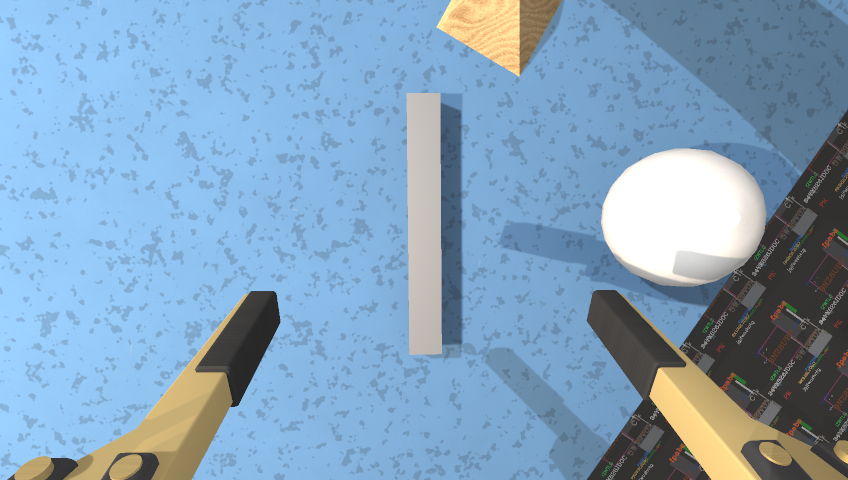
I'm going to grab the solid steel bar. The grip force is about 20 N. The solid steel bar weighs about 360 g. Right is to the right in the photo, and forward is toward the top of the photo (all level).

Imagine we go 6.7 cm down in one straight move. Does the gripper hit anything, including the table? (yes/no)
no
